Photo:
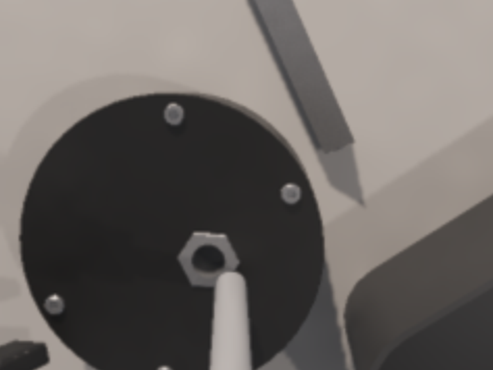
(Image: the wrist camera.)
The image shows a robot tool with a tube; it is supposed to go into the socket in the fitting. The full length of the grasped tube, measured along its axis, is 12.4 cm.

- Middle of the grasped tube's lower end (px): (230, 286)
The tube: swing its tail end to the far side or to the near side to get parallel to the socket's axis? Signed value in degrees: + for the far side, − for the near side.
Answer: -1
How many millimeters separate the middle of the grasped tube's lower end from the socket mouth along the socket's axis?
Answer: Unclear at this size: probably 3 to 29 mm. A closer look would help.
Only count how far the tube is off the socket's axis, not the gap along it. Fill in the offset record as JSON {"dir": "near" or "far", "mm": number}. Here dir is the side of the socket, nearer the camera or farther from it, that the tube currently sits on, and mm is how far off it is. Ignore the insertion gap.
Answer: {"dir": "far", "mm": 4.0}
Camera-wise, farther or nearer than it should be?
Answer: Farther
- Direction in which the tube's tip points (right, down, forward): [0.00, -0.27, 0.96]
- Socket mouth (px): (208, 260)
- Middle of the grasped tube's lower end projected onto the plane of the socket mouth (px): (232, 279)
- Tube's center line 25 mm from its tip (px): (230, 311)
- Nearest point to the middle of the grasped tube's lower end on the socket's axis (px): (205, 266)
